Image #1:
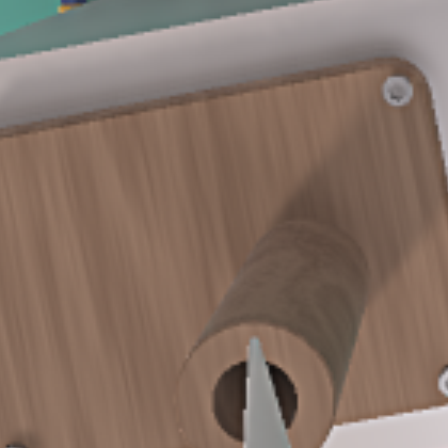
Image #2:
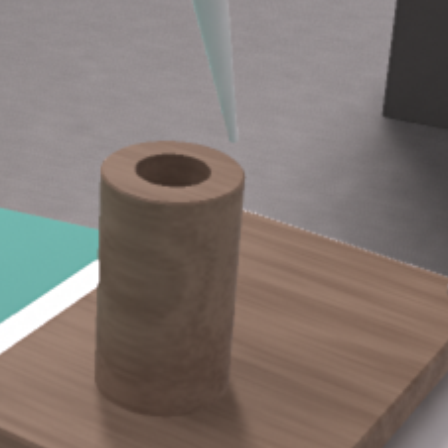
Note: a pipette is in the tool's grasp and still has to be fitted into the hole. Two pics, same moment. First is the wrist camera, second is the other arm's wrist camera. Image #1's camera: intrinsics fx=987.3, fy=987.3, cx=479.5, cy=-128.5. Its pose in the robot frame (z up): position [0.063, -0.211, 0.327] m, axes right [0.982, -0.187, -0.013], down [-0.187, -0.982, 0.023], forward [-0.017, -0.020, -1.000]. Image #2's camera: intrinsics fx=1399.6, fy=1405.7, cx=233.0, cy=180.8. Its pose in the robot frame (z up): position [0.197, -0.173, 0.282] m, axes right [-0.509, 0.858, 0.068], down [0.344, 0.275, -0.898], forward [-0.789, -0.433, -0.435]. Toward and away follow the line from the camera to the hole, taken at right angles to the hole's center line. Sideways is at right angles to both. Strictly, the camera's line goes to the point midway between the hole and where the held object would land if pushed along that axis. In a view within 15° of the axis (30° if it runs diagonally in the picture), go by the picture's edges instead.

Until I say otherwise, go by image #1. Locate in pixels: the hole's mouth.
[254, 402]
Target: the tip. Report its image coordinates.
[254, 341]
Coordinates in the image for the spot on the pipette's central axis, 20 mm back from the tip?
[263, 422]
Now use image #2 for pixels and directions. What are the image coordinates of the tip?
[233, 140]
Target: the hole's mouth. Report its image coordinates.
[173, 170]
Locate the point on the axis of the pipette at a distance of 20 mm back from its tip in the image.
[216, 34]
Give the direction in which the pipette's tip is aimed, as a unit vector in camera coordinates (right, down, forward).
[0.13, 0.78, 0.61]
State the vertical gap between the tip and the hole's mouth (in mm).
11.9 mm
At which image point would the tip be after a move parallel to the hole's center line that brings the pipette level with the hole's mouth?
[228, 205]
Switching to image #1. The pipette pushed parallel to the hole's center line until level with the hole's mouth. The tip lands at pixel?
[272, 303]
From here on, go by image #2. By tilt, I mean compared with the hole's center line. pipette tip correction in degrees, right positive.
-11
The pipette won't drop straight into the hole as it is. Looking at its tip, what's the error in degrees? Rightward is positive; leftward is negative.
+11°
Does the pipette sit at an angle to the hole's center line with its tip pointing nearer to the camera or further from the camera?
Further
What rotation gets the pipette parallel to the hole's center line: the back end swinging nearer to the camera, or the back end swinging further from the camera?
Further
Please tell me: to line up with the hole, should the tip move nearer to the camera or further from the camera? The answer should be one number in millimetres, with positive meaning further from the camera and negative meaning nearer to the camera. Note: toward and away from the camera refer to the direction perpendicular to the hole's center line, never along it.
12.2
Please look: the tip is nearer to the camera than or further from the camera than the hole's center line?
Nearer
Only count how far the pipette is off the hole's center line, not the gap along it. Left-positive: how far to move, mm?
9.7 mm
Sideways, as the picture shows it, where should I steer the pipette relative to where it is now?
Further left
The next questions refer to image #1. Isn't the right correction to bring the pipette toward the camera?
No
